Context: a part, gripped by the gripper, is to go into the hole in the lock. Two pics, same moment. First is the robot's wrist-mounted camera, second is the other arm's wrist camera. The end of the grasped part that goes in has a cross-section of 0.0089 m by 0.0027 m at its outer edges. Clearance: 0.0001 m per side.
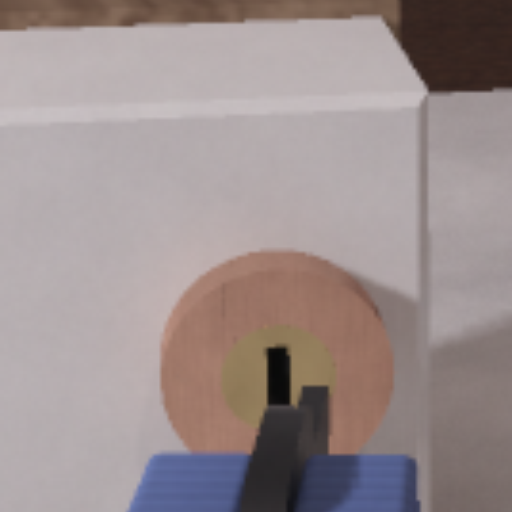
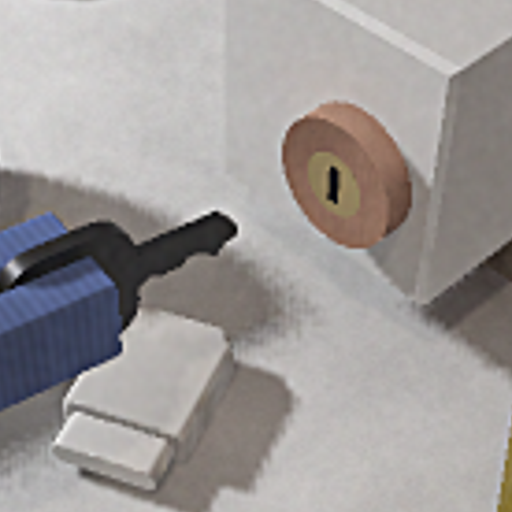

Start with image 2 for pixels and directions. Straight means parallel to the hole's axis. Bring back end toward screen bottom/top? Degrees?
Toward screen bottom, 9°
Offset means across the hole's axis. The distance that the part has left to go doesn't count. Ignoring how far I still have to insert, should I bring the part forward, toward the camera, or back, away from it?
I should bring it back.
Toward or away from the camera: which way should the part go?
Away from the camera
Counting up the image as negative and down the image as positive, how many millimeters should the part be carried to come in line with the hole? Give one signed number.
+4.1 mm
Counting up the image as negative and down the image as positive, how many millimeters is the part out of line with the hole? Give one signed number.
-4.1 mm
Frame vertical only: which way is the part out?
Toward the top
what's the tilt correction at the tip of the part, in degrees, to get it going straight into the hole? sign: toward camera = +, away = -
-6°
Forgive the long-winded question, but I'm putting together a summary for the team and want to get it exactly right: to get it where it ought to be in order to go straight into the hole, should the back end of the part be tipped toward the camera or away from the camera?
Toward
